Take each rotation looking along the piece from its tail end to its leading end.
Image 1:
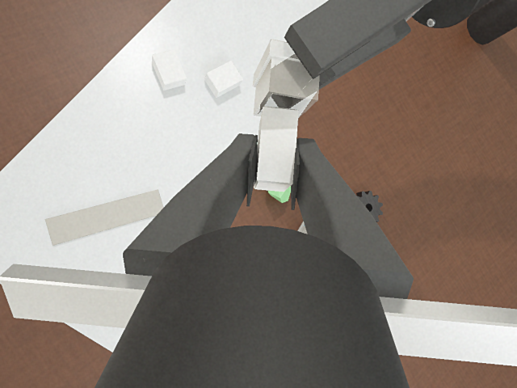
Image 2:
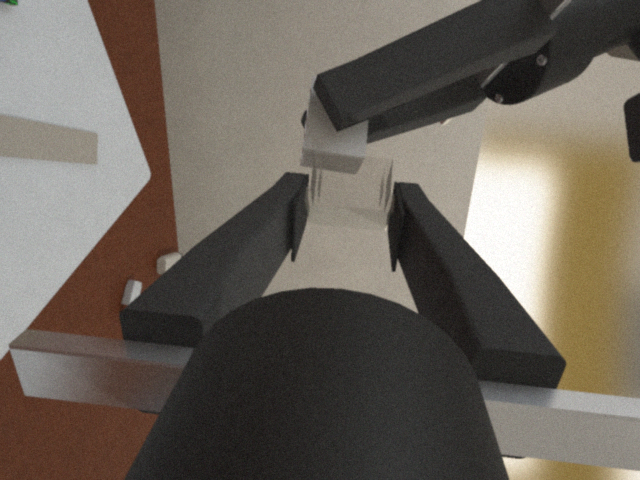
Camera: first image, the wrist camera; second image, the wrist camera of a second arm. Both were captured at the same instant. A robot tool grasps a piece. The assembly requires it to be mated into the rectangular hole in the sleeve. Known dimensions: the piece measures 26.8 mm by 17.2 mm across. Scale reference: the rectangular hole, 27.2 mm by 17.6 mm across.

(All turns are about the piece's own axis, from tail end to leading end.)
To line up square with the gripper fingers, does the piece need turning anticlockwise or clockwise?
Anticlockwise
